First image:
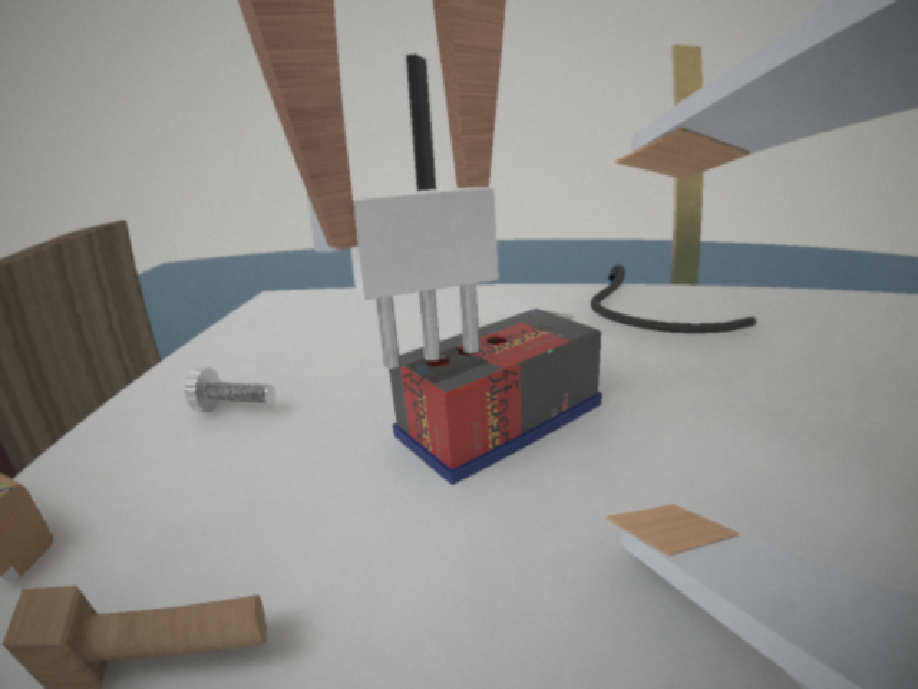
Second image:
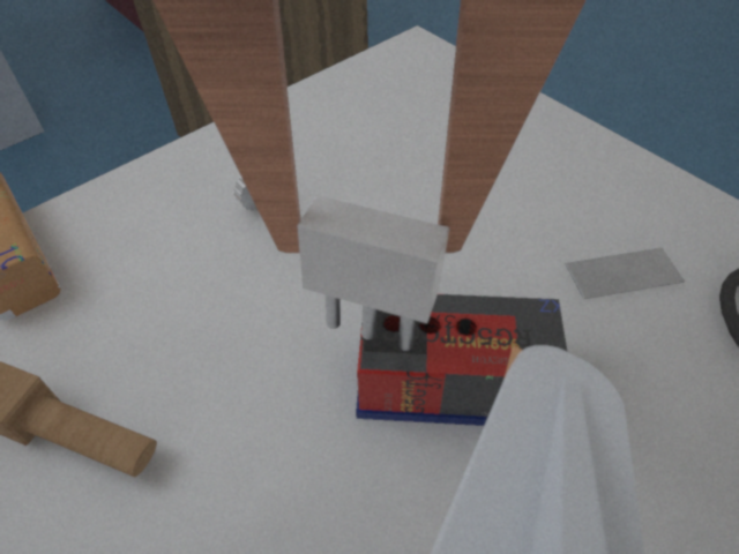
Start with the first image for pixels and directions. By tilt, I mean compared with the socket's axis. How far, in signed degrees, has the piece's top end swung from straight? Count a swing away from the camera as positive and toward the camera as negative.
+3.7°

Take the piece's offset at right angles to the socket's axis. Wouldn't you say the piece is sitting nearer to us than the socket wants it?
Yes

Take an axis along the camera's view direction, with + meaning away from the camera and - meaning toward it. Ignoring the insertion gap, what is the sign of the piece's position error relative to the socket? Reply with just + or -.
-

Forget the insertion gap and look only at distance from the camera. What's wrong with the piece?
Too close to the camera.

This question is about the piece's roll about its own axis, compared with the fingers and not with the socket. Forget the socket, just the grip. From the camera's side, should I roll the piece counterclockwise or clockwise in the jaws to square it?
counterclockwise

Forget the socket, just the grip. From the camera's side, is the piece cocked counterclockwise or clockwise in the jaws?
clockwise

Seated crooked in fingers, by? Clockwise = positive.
+18.7°

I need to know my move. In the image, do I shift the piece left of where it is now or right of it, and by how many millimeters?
Right of it, 11.0 mm

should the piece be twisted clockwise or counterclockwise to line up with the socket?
counterclockwise

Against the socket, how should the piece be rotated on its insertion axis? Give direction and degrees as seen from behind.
Anticlockwise 14.6°

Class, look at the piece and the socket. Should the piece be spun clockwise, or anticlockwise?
anticlockwise
